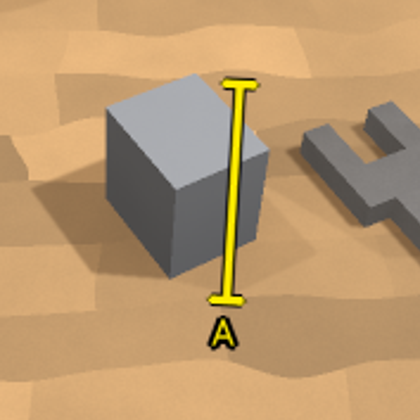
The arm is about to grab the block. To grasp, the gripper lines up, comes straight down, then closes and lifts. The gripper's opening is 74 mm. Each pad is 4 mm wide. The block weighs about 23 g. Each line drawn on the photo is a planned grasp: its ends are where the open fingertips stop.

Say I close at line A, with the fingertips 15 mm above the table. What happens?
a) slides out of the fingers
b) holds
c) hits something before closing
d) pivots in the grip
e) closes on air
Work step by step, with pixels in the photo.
Open fingertips: (226, 300) and (239, 84)
Way in: clear.
The fingers overlap it by 17 mm from their tips.
They meet a corner or a slope.
That's too steep for friction to hold.
Answer: a
